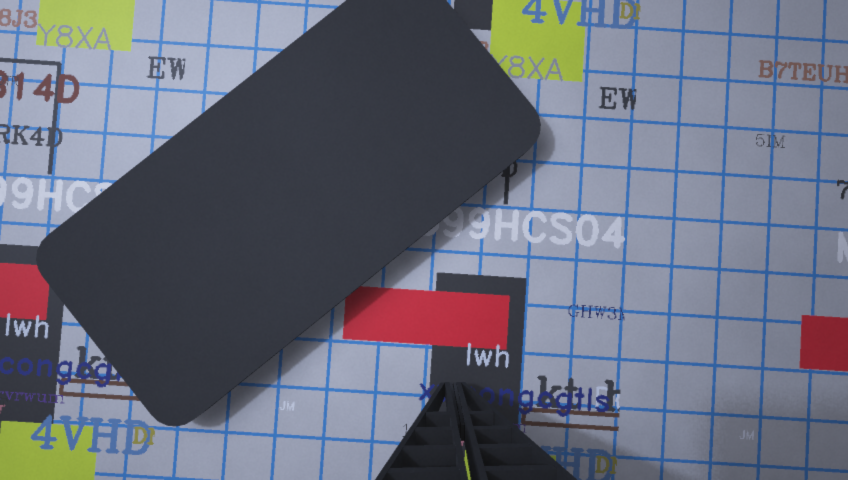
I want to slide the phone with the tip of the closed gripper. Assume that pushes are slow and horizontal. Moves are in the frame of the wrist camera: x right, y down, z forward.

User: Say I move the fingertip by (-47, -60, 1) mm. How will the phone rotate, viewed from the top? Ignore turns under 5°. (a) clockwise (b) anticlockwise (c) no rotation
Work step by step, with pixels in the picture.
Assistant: The push goes from (452, 389) to (317, 216).
In the picture, it goes mostly up.
The center of mass is at (295, 193).
The push's line passes through the center of mass.
Pushing up, through the center of mass, slides it with almost no turn.
Answer: c
